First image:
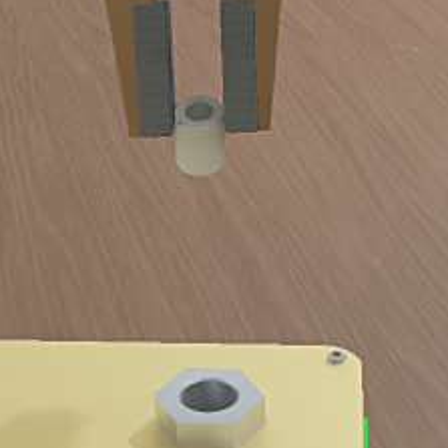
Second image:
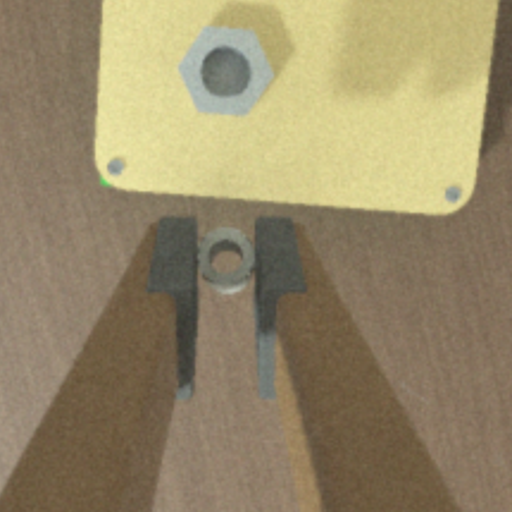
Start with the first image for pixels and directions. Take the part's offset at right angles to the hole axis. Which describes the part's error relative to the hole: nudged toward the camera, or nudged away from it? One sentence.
It's nudged away from the camera.
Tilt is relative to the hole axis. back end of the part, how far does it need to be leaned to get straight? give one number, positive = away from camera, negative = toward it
+18°
